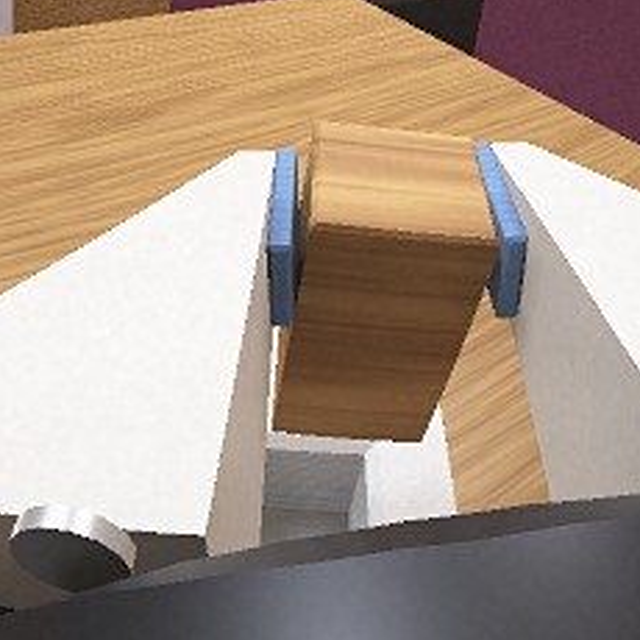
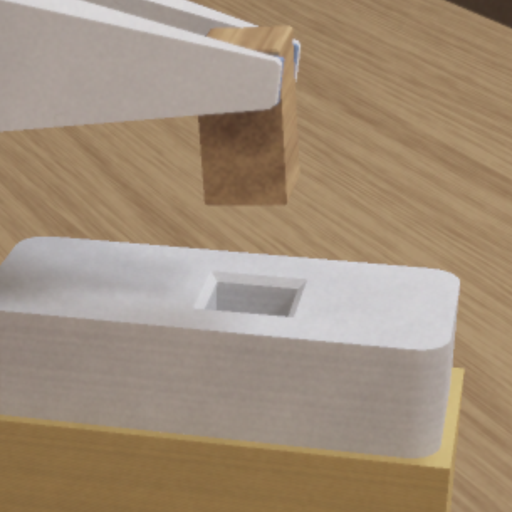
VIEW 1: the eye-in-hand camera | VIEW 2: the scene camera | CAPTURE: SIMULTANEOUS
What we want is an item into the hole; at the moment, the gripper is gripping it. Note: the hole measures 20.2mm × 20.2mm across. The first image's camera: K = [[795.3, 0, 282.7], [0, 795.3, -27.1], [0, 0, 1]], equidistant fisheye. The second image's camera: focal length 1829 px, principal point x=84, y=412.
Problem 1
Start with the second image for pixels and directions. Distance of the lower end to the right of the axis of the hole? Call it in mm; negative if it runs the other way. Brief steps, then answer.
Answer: Lower end at x=252, y=191, hole at x=251, y=293
Gap along the axis ≈ 26.9 mm
Pushed straight in, it lands at x=248, y=297
Its miss has a component of 2.1 px left
Scale that way ≈ 4.16 px/mm
Offset = 2.1 / 4.16 = 0.5 mm
Final answer: -0.5

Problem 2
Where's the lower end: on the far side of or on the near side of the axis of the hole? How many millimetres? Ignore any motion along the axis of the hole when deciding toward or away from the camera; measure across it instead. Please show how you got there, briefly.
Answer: The second image: lower end at x=252, y=191, hole at x=251, y=293
The first image: lower end at x=345, y=384, hole at x=305, y=491
Let g be the gap along the axis, d the offset away from the second image's camera, and s the offset to the right in the second image
s ≈ -0.5 mm
In the second image it looks 23.9 mm out along the axis: 0.92 g + 0.39 d = 23.9
In the first image it looks 2.4 mm across the axis (right is positive): -0.96 d - 0.29 s = 2.4
Solving: g = 27.0 mm, d = -2.3 mm
Final answer: 2.3 mm to the near side

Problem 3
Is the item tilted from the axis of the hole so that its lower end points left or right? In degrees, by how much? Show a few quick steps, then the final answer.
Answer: Lower end at x=252, y=191
30 mm back along its center line: x=245, y=66
If it were straight, that would be at x=257, y=65
The difference has a component of 12.4 px left
At about 4.42 px/mm, that's 12.4 / 4.42 = 2.8 mm
Its top leans asin(2.8 / 30) = 5° that way, so its lower end points right
Final answer: 5 degrees right

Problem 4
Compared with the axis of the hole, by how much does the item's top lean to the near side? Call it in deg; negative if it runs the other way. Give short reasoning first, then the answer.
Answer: If it were straight, the item would be seen about 70° from end-on
It's seen about 70° from end-on
Its top leans 70 - 70 = 0°
Final answer: 0
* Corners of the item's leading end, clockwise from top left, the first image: x=282, y=329, x=407, y=340, x=415, y=441, x=275, y=430
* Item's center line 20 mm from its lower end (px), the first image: x=374, y=284
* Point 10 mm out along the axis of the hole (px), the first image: x=313, y=455
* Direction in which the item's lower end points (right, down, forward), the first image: [-0.12, 0.91, 0.39]
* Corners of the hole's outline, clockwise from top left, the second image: x=217, y=274, x=298, y=281, x=286, y=313, x=202, y=305
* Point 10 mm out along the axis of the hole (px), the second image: x=252, y=254
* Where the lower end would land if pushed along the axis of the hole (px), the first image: x=321, y=493

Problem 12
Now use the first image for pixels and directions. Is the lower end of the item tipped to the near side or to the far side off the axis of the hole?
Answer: Far side
